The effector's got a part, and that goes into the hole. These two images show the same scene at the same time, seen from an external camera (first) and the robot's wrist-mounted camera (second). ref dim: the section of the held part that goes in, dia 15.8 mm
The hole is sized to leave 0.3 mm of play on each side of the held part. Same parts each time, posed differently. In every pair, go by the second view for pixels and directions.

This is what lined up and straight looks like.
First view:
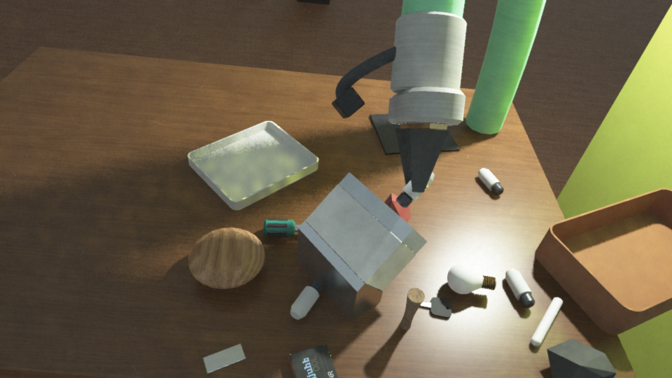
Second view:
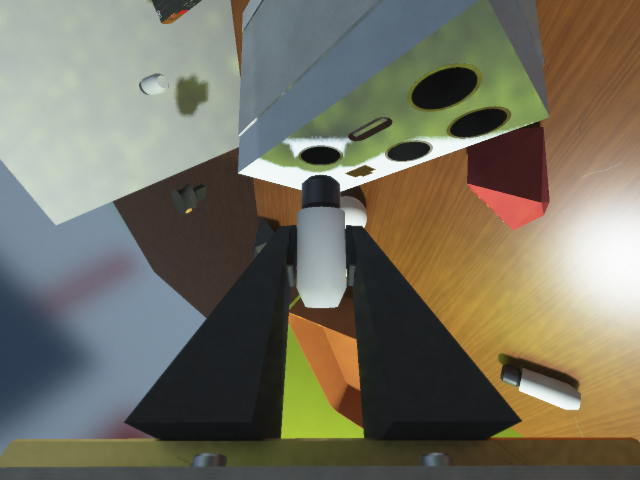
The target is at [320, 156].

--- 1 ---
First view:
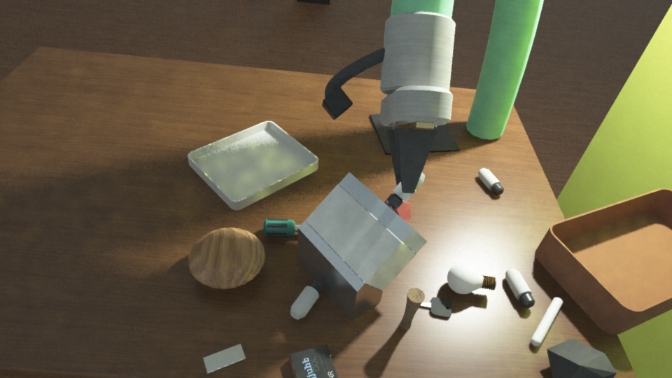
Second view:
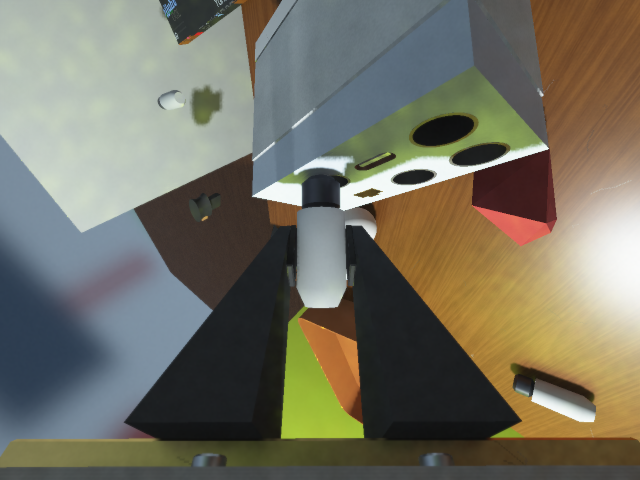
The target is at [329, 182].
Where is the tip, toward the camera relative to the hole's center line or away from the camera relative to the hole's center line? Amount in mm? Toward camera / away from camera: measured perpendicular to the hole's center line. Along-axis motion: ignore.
Toward, 8 mm
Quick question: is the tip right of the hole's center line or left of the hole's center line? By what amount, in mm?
Left, 4 mm
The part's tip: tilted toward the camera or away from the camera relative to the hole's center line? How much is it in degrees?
0°
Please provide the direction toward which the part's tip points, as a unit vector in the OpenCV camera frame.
[-0.01, -0.99, 0.15]

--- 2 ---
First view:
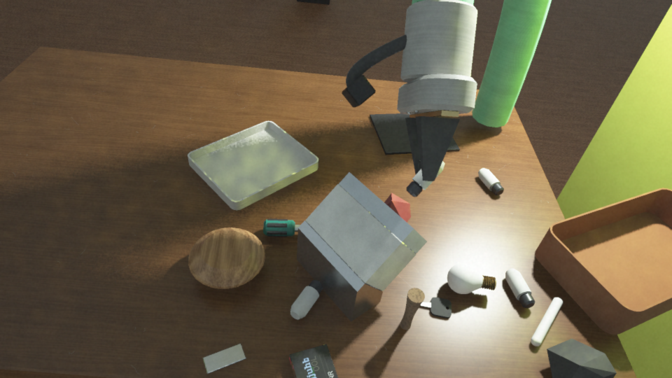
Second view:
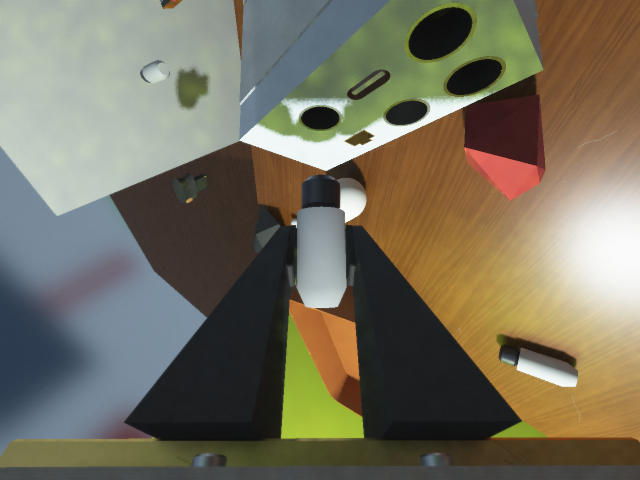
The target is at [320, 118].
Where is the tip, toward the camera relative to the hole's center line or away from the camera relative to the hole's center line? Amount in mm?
0 mm
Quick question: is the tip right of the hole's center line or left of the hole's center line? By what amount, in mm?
0 mm
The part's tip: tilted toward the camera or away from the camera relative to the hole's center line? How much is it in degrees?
0°
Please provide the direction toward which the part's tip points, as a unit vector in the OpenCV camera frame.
[-0.01, -0.99, 0.15]
